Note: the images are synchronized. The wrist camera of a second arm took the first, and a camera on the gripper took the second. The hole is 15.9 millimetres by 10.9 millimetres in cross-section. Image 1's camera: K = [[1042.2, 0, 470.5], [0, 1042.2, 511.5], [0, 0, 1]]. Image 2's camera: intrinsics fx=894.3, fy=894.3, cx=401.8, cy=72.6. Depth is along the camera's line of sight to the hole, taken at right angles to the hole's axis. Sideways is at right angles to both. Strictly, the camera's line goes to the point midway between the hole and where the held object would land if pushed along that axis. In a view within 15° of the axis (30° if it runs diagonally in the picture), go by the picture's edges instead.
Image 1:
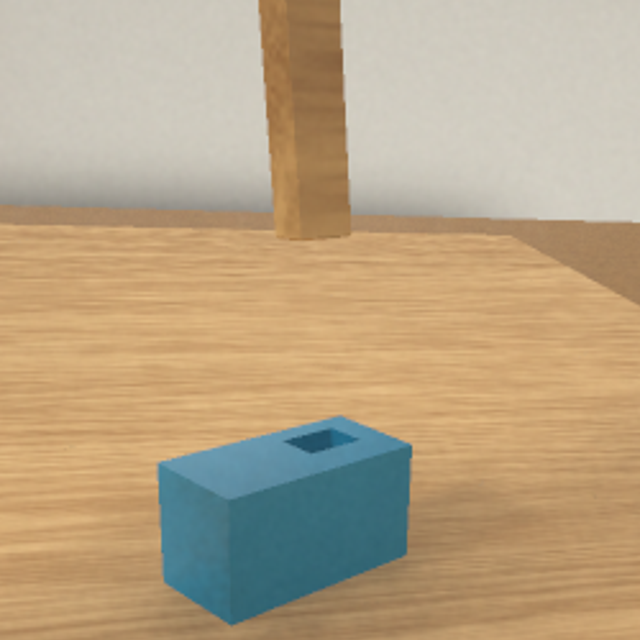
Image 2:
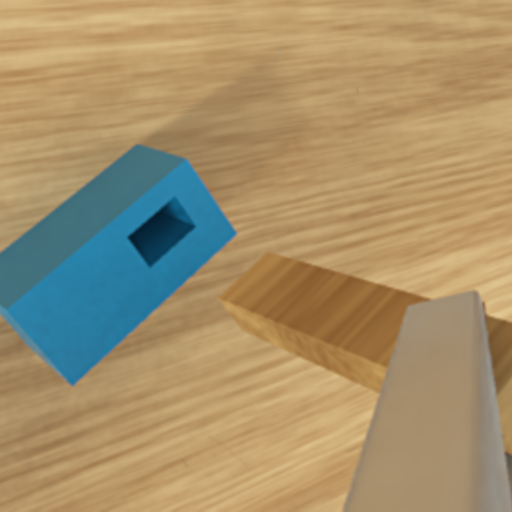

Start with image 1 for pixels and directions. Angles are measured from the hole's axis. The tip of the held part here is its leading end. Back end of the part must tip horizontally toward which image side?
Right

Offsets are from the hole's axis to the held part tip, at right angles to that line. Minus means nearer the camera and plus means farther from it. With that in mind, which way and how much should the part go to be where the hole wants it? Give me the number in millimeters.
+2 mm

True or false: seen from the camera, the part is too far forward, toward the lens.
True

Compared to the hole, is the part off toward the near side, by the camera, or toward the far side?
Toward the near side, 2 mm.

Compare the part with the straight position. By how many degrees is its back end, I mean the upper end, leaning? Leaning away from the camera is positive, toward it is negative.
+5.0°

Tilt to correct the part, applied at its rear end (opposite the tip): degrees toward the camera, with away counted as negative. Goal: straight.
5.0°

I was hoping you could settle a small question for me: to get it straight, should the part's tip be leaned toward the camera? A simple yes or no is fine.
No

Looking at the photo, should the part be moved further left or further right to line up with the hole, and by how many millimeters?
Further right, 2 mm
